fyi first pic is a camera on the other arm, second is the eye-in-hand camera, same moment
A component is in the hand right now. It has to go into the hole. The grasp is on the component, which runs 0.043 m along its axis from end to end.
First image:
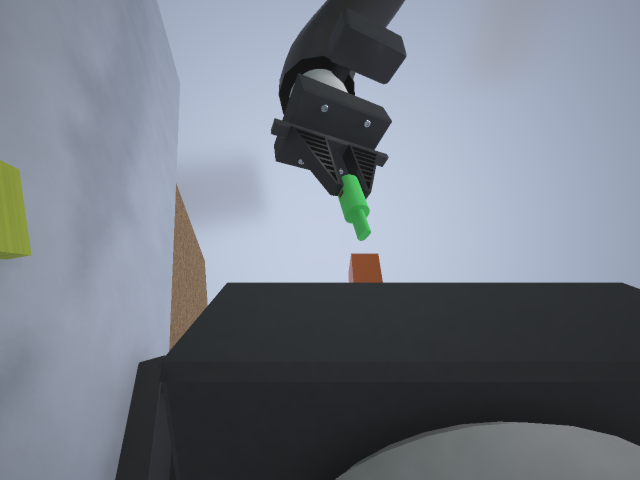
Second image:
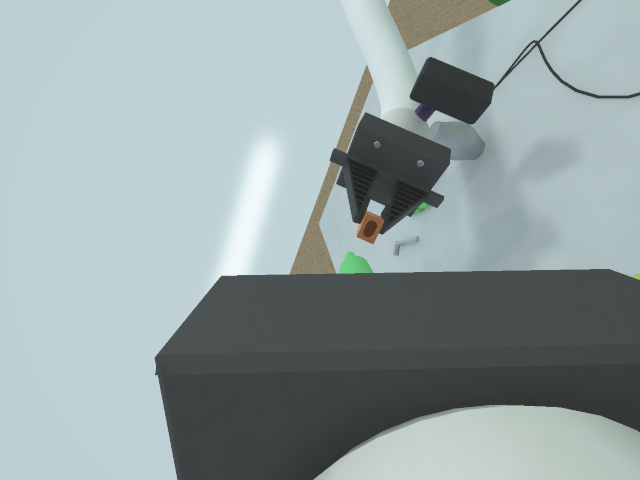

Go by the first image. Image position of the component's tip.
(364, 235)
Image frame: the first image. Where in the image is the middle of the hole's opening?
(362, 264)
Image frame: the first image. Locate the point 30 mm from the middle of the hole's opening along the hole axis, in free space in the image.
(356, 214)
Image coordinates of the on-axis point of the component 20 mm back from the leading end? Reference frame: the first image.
(355, 210)
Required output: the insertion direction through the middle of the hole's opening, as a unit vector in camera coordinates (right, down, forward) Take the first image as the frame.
[0.00, 0.78, -0.63]
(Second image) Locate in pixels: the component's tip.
(350, 260)
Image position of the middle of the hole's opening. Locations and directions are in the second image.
(370, 229)
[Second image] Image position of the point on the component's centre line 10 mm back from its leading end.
(352, 266)
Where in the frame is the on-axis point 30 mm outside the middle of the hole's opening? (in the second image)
(372, 238)
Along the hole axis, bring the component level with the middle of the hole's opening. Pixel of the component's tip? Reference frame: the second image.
(351, 247)
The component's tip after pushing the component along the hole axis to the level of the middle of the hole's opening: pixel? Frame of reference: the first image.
(370, 282)
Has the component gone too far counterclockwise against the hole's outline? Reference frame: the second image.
Yes
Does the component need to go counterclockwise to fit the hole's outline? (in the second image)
No
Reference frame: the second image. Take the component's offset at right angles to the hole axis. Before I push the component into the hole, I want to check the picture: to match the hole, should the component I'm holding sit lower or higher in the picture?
higher
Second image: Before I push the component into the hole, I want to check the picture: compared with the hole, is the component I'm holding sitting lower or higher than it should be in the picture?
lower
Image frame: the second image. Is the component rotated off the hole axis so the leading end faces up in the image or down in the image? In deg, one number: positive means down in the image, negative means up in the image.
-3.9
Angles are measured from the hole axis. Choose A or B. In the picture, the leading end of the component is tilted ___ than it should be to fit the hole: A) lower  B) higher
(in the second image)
B
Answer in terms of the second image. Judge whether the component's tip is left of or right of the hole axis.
left
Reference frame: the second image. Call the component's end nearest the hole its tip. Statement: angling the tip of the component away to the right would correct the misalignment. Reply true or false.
true
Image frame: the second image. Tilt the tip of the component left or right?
Right
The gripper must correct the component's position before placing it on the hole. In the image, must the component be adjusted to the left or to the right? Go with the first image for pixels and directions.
To the left
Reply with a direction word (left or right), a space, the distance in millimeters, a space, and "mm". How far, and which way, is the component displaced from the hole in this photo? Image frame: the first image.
right 2.6 mm
